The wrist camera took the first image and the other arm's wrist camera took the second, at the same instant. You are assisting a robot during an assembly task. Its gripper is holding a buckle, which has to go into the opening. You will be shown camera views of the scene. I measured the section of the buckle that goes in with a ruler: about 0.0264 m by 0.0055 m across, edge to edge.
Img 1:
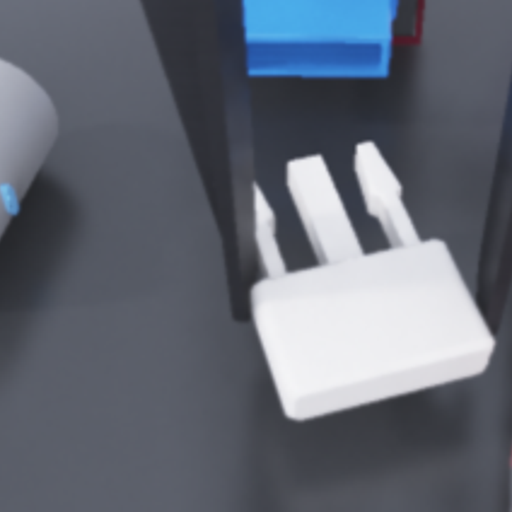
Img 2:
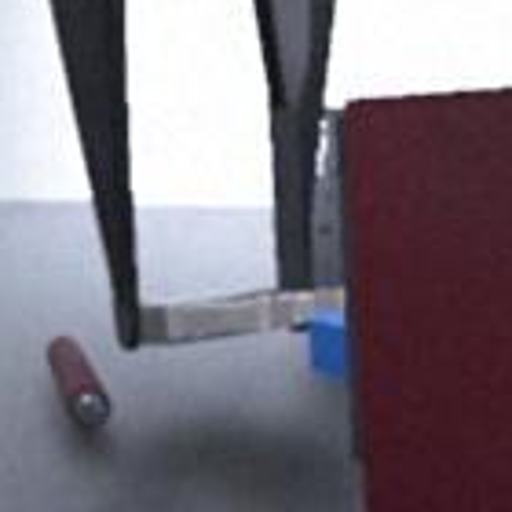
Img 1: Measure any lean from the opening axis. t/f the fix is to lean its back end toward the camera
true

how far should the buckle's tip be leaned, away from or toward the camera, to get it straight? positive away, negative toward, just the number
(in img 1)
+6°

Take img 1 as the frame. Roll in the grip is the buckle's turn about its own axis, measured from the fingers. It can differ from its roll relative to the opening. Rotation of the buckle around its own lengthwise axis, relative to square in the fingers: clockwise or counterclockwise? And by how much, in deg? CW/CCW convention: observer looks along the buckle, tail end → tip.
clockwise, 2°

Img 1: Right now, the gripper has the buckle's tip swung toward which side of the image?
Left
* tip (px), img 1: (303, 169)
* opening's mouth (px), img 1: (311, 56)
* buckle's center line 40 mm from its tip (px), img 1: (384, 365)
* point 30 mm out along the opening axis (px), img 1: (303, 153)
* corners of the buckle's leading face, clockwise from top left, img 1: (232, 172), (372, 142), (370, 166), (234, 196)
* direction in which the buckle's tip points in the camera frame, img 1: [-0.28, -0.80, 0.53]
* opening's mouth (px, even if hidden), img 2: (389, 332)
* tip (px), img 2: (306, 309)
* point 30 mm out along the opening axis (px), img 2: (316, 312)
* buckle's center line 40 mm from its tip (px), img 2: (180, 319)
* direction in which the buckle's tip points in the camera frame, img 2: [0.72, -0.14, -0.68]
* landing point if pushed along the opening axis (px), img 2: (389, 332)
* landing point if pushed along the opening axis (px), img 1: (312, 56)
